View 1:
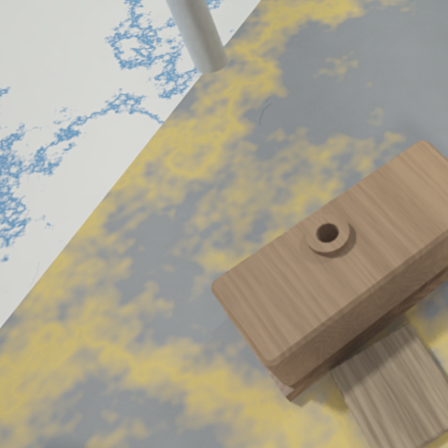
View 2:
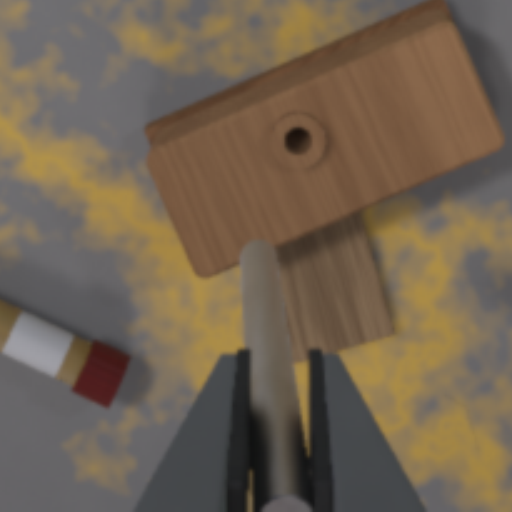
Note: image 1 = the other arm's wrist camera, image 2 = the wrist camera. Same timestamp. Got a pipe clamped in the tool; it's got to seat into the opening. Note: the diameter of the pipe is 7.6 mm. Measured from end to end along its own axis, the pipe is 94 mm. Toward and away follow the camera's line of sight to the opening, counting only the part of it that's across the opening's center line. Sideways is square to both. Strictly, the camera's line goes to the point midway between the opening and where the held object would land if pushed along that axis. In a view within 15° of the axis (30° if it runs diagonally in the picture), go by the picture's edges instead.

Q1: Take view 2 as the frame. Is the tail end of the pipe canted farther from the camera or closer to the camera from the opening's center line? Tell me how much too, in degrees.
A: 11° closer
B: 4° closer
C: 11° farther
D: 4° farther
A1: B

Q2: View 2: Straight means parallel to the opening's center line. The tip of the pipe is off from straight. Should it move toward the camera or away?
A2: toward

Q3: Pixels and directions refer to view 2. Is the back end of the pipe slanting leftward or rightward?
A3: It slants rightward.

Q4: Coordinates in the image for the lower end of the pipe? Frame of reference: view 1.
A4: (211, 62)

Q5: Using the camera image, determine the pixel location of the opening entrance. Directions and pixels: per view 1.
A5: (327, 232)

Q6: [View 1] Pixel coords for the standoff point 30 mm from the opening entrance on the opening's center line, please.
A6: (307, 183)

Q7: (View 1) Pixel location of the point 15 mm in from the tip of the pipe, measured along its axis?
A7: (187, 4)

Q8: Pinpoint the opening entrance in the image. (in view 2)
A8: (298, 141)

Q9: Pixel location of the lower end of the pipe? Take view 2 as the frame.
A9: (258, 258)

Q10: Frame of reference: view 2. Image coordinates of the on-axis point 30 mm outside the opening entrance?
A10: (300, 175)

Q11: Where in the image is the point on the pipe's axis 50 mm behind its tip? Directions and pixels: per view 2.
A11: (269, 364)

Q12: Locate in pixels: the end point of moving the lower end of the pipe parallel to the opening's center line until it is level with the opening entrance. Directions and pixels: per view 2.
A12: (264, 141)

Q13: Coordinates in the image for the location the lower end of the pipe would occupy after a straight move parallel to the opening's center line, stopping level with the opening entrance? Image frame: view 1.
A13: (300, 239)

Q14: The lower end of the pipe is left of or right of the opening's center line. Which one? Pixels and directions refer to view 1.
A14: left
